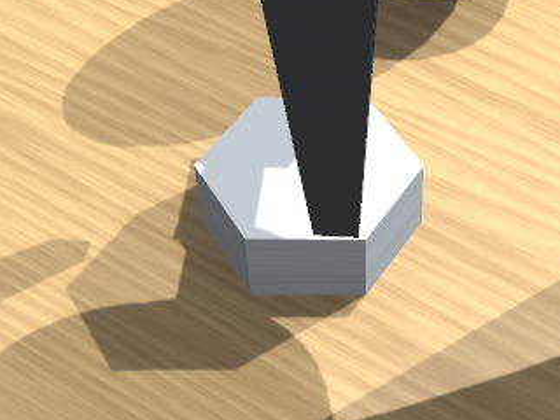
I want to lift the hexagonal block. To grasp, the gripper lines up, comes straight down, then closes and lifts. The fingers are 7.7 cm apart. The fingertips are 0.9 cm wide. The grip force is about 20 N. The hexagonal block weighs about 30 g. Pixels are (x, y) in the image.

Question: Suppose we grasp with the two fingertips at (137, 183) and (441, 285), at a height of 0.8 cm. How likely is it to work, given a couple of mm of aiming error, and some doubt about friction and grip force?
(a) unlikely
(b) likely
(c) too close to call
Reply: b
